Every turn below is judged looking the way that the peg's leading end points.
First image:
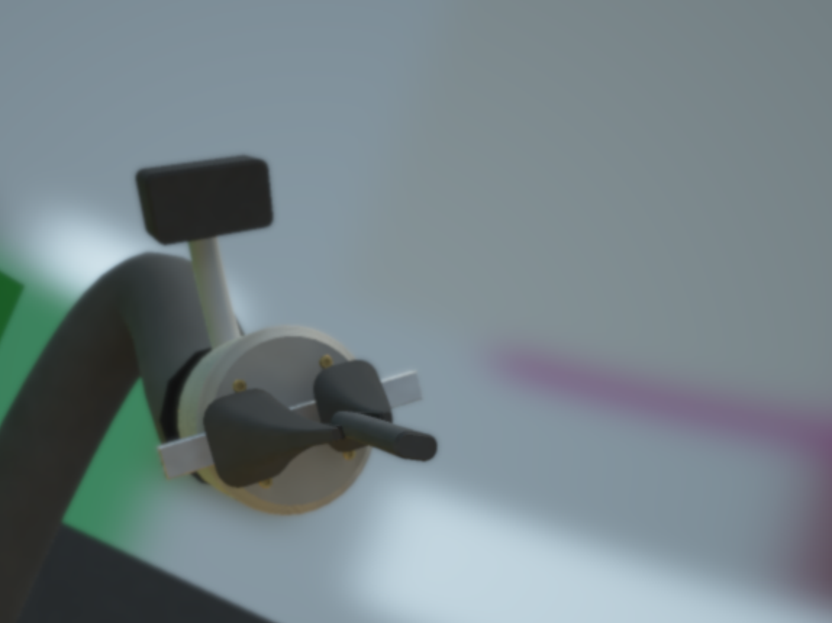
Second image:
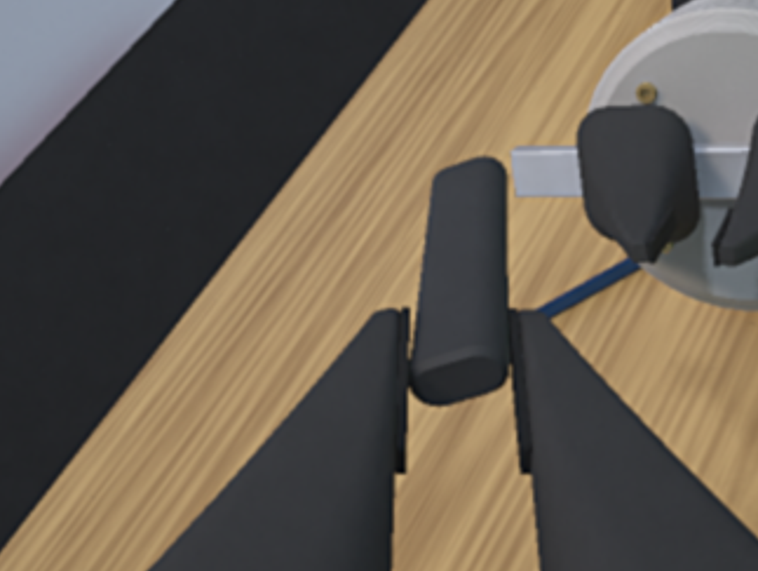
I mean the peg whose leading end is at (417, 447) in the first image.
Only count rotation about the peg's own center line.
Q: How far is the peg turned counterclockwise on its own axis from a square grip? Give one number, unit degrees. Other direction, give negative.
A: +24
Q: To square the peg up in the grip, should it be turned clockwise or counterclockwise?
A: Clockwise
